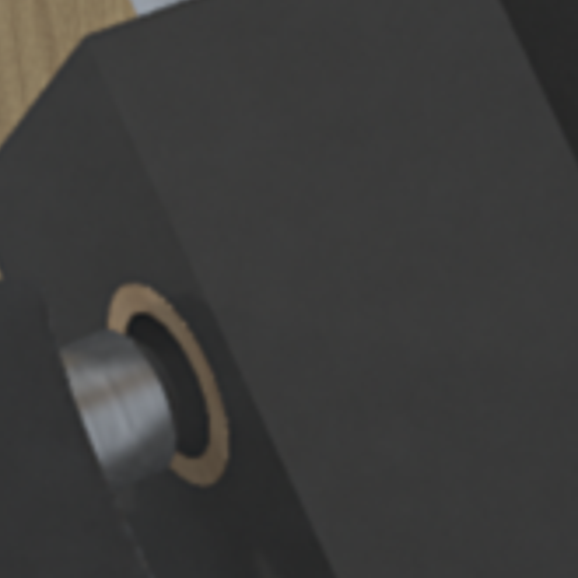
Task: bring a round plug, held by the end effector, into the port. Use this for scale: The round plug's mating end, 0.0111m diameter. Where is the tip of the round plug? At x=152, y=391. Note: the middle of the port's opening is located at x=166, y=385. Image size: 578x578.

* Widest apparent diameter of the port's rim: 159 px
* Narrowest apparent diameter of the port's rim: 64 px
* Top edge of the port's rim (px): x=134, y=312
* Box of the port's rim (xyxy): [123, 311, 211, 459]
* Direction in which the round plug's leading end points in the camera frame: [0.87, -0.38, 0.31]
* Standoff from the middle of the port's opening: 1.2 mm
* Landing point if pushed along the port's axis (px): x=166, y=385
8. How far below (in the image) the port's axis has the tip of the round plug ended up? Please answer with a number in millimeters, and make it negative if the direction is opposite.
0.0
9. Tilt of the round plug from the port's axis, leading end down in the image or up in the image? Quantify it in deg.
0°
